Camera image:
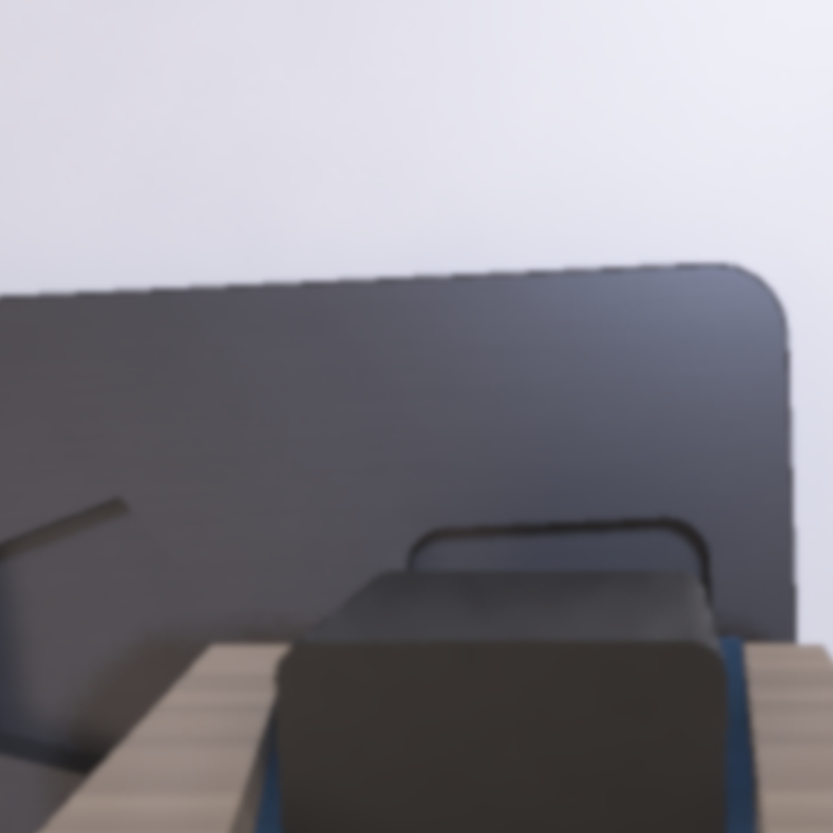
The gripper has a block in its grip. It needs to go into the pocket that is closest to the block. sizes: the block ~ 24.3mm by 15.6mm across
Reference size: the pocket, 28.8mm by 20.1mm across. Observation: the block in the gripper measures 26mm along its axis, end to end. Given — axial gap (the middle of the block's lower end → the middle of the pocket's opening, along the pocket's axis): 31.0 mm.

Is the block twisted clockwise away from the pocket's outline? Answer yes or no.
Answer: Yes
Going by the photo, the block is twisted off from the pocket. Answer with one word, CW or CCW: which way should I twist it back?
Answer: CCW
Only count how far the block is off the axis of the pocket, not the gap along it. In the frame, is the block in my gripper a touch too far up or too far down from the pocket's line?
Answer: up
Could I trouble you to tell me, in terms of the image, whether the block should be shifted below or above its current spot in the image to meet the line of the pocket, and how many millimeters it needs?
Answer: Below, 2.2 mm
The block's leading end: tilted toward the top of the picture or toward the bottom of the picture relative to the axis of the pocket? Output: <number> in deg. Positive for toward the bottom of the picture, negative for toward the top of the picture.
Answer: 0.0
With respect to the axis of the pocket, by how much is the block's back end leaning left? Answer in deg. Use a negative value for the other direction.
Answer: 0.0
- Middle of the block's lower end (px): [536, 676]
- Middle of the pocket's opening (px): [561, 627]
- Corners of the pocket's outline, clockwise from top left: [401, 529], [708, 514], [717, 722], [417, 737]
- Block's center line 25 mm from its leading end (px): [504, 776]
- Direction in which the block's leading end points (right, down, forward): [-0.02, -0.17, 0.99]
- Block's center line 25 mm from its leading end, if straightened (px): [504, 776]
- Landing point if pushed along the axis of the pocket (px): [559, 603]
